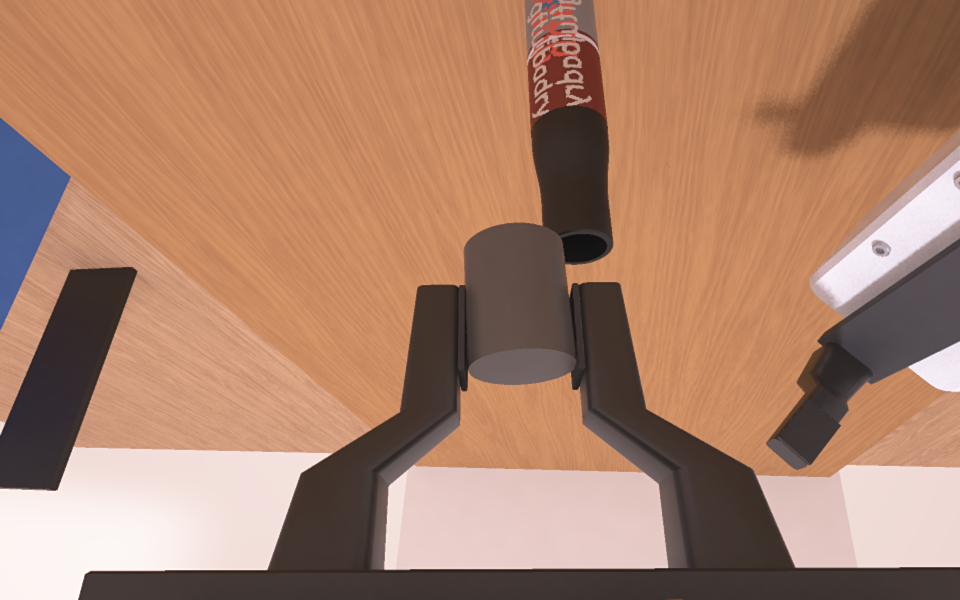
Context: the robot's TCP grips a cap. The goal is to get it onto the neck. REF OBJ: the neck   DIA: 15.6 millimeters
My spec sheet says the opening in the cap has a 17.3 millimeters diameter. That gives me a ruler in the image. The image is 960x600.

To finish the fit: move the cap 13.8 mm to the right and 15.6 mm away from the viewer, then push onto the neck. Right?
Not yet. Tilt the cap's back end 2° to the left, pivoting on its leading end. Then make that move, and guide it straight on.
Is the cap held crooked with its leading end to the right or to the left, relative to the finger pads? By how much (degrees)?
left, 2°
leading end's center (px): (512, 248)
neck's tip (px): (578, 248)
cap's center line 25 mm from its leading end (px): (522, 366)
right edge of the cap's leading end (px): (562, 243)
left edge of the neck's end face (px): (543, 251)
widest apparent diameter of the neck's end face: 70 px
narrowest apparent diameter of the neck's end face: 34 px
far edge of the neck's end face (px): (578, 265)
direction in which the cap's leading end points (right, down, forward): [-0.05, -0.90, 0.43]
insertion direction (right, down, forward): [0.00, -0.90, 0.43]
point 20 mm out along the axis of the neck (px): (585, 330)
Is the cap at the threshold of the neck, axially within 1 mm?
no
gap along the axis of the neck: 8.0 mm
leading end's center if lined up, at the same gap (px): (581, 280)
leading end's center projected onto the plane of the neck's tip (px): (511, 215)
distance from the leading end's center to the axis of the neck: 20.8 mm
